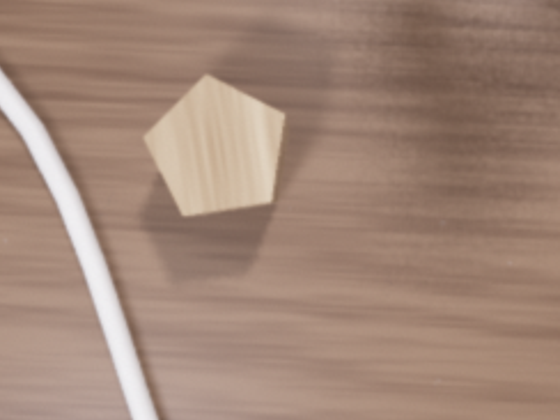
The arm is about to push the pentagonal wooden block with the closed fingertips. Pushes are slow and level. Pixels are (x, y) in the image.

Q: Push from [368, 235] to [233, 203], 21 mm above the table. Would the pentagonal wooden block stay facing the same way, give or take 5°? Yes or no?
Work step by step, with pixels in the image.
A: In the image, it goes mostly left.
The center of mass is at [225, 153].
The push's line passes below the center of mass.
Pushing left, below the center of mass, turns it clockwise.
Answer: No
